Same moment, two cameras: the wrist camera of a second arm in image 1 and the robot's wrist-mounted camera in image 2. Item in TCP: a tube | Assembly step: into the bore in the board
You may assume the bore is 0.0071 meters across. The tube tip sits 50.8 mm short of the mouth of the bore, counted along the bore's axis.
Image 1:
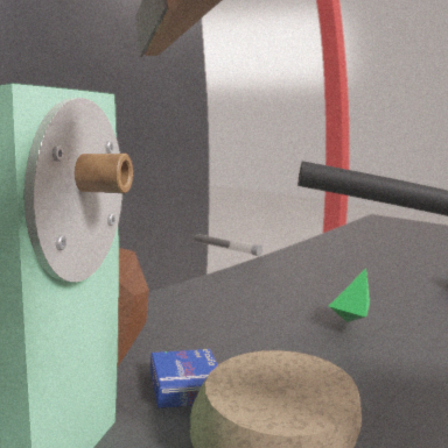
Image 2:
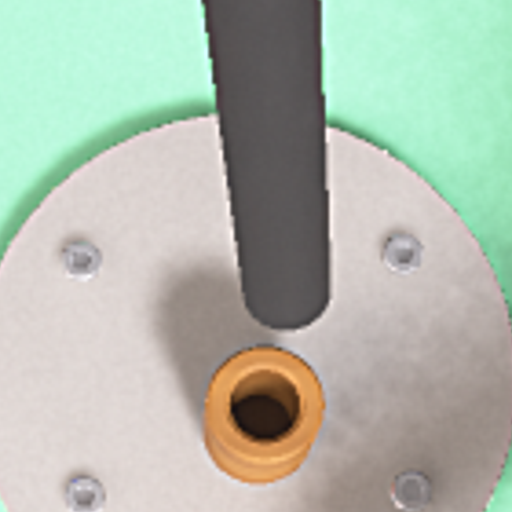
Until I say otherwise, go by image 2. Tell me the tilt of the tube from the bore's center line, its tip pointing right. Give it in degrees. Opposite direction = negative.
5

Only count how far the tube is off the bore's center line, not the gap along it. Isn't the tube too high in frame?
No

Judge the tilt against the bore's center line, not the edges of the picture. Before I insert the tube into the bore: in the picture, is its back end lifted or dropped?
Lifted

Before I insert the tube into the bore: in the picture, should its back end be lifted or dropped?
Dropped

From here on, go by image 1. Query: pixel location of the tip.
(300, 173)

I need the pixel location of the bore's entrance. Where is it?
(125, 173)

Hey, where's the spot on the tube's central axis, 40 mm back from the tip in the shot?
(432, 199)

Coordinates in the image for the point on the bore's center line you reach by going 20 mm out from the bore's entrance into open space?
(190, 175)

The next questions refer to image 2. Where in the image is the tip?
(286, 289)

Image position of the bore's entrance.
(265, 403)

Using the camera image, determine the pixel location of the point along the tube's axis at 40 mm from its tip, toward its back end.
(262, 17)

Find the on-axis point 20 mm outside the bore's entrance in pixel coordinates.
(276, 361)

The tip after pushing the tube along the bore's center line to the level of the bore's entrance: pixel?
(255, 413)

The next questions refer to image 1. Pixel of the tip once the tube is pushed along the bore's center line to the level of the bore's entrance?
(127, 170)
